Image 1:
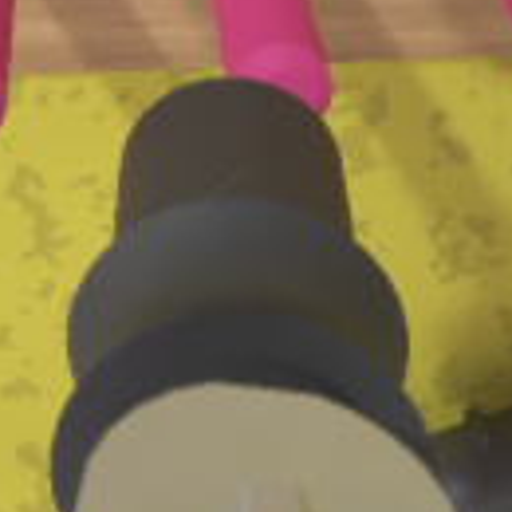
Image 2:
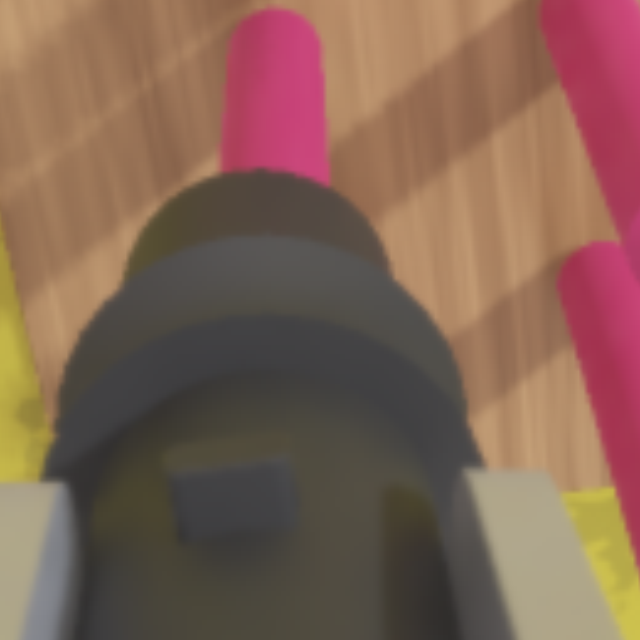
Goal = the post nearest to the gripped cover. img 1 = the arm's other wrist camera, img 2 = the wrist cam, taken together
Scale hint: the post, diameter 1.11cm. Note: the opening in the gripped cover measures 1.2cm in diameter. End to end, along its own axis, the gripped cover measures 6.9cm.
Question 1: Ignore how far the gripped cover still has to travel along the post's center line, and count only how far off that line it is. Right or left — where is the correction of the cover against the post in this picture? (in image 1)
Right
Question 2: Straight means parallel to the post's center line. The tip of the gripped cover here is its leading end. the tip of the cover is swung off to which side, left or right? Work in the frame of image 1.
right
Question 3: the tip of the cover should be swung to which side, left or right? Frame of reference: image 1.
left
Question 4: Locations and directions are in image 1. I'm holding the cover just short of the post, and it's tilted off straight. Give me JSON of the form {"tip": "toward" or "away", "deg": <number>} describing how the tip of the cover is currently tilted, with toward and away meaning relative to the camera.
{"tip": "away", "deg": 3}
